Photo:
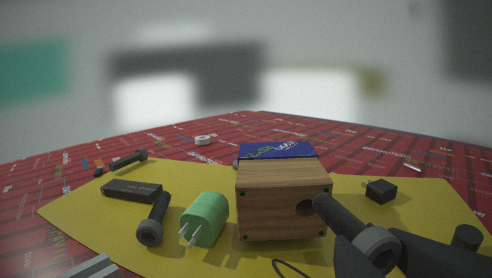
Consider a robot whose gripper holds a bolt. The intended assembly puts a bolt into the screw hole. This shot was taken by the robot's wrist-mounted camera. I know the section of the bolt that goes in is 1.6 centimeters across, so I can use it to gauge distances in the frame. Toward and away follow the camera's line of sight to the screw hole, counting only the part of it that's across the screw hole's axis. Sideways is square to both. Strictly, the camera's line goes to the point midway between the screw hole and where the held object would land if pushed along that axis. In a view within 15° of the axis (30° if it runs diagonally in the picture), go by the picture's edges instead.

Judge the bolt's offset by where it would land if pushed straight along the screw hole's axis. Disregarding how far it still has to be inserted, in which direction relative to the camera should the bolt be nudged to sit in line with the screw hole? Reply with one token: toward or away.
away

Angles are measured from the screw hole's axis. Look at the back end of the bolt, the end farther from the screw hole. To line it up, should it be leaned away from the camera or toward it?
Away

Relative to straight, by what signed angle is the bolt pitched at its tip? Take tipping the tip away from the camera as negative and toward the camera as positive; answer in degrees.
-5°

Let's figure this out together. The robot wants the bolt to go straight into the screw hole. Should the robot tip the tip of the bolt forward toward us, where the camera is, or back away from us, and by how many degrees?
Forward toward us, 5 degrees.

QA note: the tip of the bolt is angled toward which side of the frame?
Left

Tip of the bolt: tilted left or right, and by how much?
Left by 10°

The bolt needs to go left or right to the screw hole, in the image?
Left
